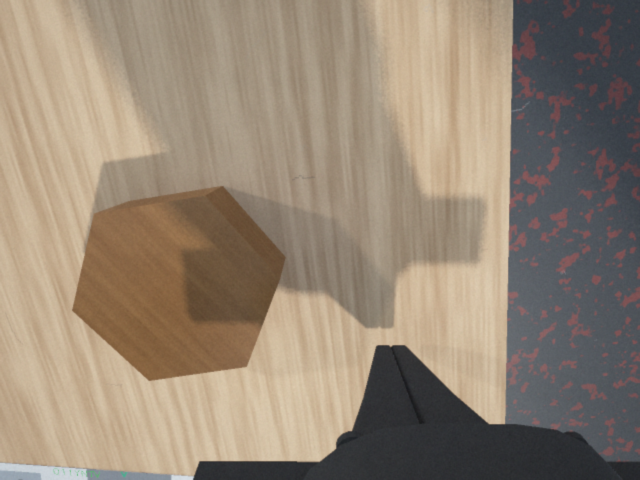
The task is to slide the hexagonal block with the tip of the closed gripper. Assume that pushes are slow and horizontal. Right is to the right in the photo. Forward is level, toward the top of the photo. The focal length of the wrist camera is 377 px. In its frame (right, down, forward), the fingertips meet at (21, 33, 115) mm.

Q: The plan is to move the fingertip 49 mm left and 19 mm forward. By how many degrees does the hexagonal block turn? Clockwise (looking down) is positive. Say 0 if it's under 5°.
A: 0
